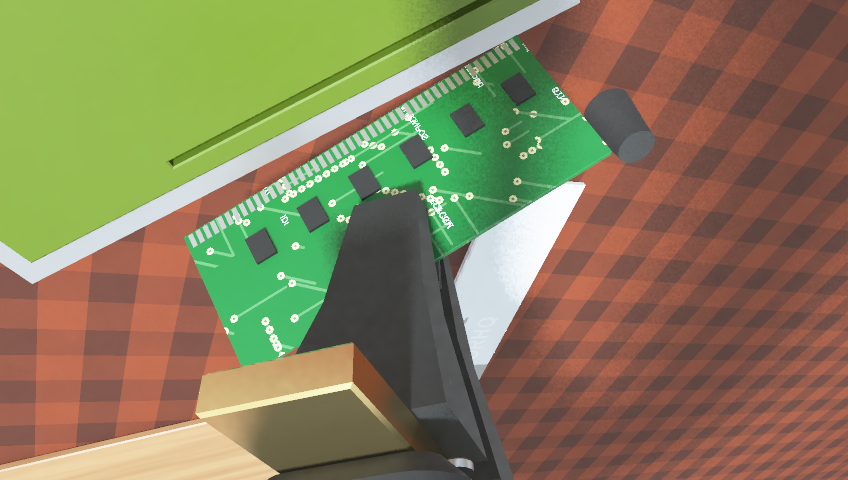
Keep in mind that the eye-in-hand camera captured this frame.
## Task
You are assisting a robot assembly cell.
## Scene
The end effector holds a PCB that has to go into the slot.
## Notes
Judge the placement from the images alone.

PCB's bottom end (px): [351, 136]
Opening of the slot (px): [330, 82]
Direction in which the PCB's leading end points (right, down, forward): [-0.49, -0.78, 0.39]
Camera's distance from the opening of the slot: 17.7 cm
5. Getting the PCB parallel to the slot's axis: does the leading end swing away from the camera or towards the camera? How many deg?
19 degrees away
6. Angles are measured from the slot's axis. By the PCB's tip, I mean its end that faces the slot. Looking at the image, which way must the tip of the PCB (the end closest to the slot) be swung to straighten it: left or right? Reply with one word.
right
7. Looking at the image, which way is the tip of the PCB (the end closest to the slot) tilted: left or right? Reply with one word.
left
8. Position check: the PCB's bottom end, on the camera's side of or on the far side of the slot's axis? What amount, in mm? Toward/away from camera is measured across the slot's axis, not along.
4.9 mm to the far side
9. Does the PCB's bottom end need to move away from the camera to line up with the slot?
No
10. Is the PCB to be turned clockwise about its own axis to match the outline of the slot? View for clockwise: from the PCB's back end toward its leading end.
No
